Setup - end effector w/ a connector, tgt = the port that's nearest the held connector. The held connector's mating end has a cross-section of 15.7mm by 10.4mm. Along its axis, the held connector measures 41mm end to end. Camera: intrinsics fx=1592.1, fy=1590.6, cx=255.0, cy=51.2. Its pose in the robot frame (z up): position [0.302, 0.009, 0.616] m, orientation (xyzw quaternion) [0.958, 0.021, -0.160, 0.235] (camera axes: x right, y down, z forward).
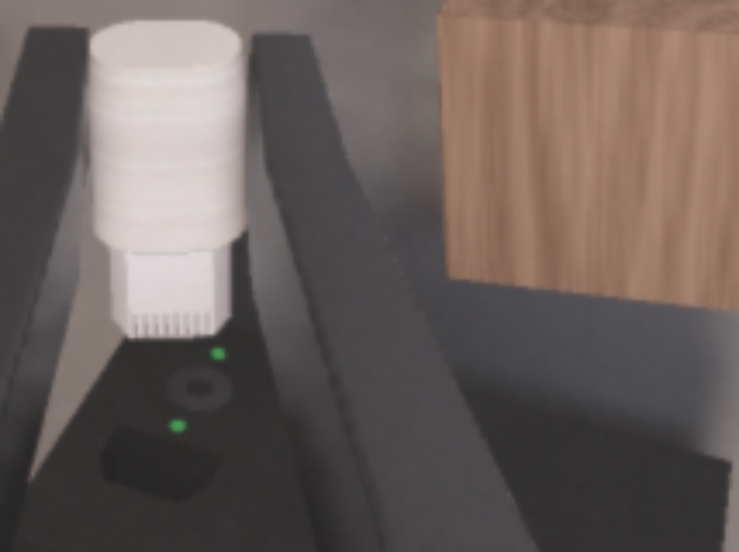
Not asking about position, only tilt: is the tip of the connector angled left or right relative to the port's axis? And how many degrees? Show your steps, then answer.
Tip at x=171, y=313
30 mm back along its center line: x=167, y=118
If it were straight, that would be at x=181, y=123
The difference has a component of 14.6 px left
At about 8.02 px/mm, that's 14.6 / 8.02 = 1.8 mm
Its rear end leans asin(1.8 / 30) = 3° that way, so its tip points right
Answer: right, 3°

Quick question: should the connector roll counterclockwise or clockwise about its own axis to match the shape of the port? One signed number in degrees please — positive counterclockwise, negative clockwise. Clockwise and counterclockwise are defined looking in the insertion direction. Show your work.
Across its tip, its midline runs from x=112, y=315 to x=230, y=312
Matched to the port, that would run from x=117, y=302 to x=226, y=325
So it's rolled about 22° counterclockwise
Answer: -22

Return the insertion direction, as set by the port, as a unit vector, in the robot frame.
[-0.11, -0.99, 0.00]

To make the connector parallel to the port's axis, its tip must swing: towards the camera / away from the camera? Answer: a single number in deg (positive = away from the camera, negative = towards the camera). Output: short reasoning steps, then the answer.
Tip at x=171, y=313
30 mm back along its center line: x=167, y=118
If it were straight, that would be at x=181, y=123
The difference has a component of 4.1 px away from the camera
At about 4.22 px/mm, that's 4.1 / 4.22 = 1.0 mm
Its rear end leans asin(1.0 / 30) = 2° that way, so its tip points towards the camera
Answer: +2

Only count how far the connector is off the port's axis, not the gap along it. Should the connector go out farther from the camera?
No

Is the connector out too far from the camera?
Yes

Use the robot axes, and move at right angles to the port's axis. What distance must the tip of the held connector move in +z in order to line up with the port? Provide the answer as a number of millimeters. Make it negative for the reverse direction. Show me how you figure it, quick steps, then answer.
Move right ≈ -1.0 mm, along [0.94, -0.10, -0.33]
Move away from the camera ≈ -3.4 mm, along [-0.33, 0.04, -0.94]
z: -1.0 × -0.33 + -3.4 × -0.94 = 3.5 mm
Answer: +3.5

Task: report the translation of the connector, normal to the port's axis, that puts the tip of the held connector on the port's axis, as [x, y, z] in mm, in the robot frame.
[0.2, 0.0, 3.5]

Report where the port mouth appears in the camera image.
x=156, y=465

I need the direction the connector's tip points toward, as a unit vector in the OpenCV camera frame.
[-0.01, 0.89, 0.46]

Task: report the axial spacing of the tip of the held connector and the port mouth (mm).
24.1 mm

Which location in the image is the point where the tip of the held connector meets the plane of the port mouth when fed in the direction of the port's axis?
x=164, y=448

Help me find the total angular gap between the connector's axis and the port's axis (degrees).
4°
